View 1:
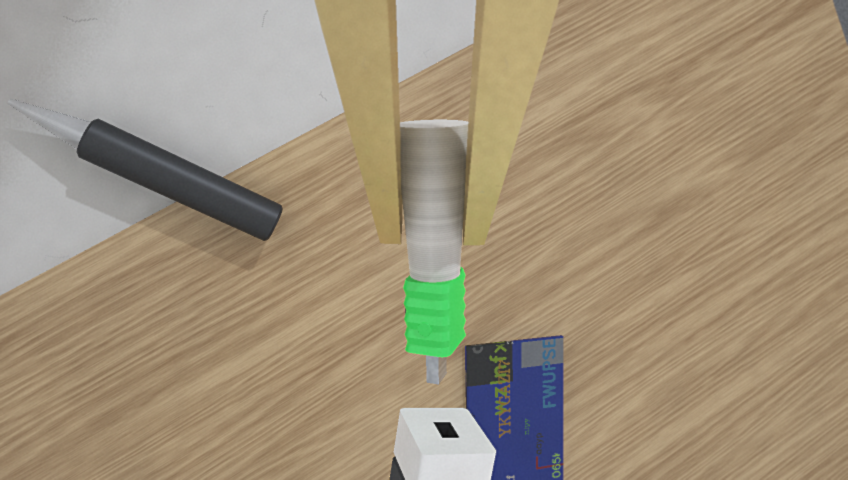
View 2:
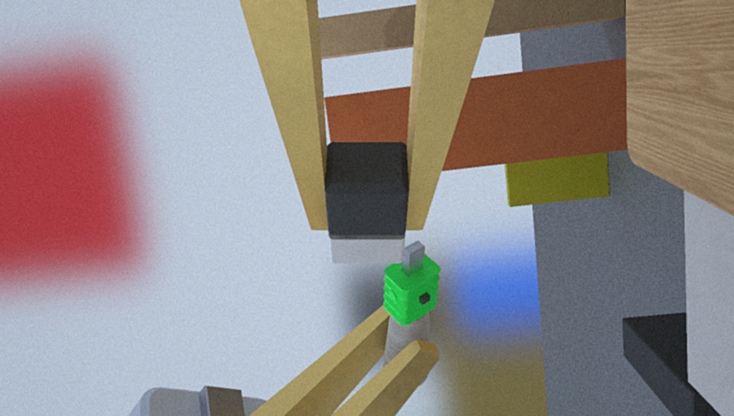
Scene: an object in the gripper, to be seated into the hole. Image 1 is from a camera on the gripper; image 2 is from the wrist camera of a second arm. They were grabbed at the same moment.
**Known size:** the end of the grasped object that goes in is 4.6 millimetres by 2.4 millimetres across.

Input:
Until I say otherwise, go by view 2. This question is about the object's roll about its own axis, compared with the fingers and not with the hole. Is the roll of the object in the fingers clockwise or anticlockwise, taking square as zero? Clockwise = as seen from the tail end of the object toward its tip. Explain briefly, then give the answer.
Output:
Across its tip, its midline runs from (406, 251) to (421, 242)
Square in the fingers, that would run from (404, 249) to (423, 244)
So it's rolled about 20° clockwise
So: Clockwise

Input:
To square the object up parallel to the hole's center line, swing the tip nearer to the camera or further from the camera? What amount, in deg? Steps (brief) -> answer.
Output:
Tip at (414, 247)
30 mm back along its center line: (408, 329)
If it were straight, that would be at (407, 312)
The difference has a component of 17.8 px nearer to the camera
At about 3.39 px/mm, that's 17.8 / 3.39 = 5.3 mm
Its tail end leans asin(5.3 / 30) = 10° that way, so its tip points further from the camera
So: Nearer, 10°

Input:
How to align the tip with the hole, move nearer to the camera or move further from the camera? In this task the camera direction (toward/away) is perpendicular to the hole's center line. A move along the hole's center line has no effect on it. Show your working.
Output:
View 2: tip at (414, 247), hole at (366, 237)
View 1: tip at (436, 378), hole at (446, 429)
Let g be the gap along the axis, d the offset away from view 2's camera, and s the offset to the right in view 2
s ≈ 10.6 mm
In view 2 it looks 2.1 mm out along the axis: 0.59 g - 0.8 d + 0.06 s = 2.1
In view 1 it looks 8.9 mm out along the axis: 0.88 g + 0.21 d + 0.42 s = 8.9
Solving: g = 4.7 mm, d = 1.6 mm
So: Nearer

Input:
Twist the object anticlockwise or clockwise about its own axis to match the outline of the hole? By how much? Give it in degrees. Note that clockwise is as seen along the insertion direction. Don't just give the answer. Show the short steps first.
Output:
Across its tip, its midline runs from (406, 251) to (421, 242)
Matched to the hole, that would run from (403, 247) to (424, 247)
So it's rolled about 37° clockwise
So: Anticlockwise, 37°

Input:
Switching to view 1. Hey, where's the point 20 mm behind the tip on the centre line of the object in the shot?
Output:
(434, 278)

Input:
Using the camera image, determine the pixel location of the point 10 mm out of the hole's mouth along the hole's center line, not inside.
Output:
(455, 377)

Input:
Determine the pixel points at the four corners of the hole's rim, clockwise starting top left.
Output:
(433, 422), (449, 422), (459, 437), (442, 437)

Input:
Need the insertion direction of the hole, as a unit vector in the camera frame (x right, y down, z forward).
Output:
[-0.15, 0.96, 0.22]

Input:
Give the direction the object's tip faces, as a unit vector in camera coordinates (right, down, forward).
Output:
[0.02, 0.96, 0.27]

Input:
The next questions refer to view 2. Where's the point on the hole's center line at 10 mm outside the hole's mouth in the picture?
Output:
(366, 263)

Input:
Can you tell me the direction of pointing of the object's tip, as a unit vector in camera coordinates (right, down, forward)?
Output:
[0.00, -0.76, -0.65]

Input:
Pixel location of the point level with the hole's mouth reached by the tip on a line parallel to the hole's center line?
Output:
(415, 234)

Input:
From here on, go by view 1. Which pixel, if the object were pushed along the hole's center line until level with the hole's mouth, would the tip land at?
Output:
(433, 400)
